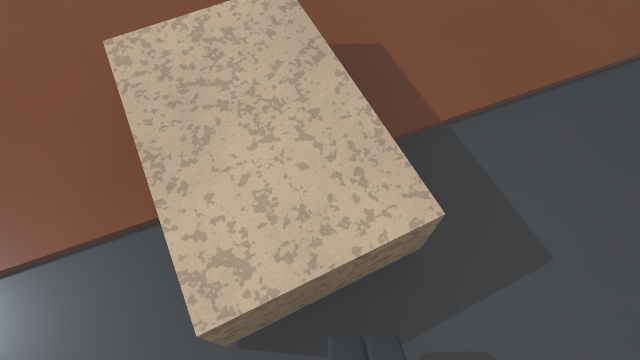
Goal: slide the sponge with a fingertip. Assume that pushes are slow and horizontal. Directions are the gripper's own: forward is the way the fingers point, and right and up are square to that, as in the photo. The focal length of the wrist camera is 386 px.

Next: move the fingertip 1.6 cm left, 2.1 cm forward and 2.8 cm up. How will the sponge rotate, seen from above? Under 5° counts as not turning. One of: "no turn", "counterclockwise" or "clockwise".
no turn
